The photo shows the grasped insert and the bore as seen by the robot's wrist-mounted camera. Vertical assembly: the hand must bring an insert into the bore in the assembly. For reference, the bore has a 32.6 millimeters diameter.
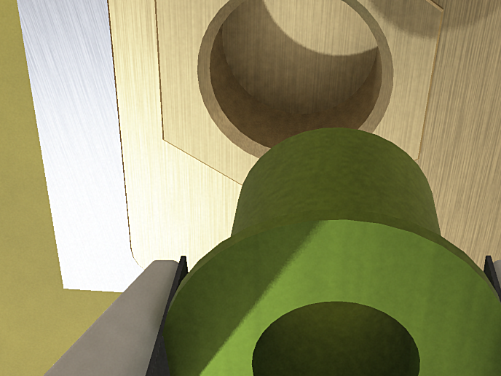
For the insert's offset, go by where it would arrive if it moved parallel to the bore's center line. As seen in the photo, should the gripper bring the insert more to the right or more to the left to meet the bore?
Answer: It should bring it more to the left.
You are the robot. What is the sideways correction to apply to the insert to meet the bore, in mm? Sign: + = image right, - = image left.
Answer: -8 mm
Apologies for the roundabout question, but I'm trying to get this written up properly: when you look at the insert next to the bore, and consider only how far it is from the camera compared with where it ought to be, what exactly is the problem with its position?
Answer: It's too far from the camera
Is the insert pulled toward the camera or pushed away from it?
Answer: pushed
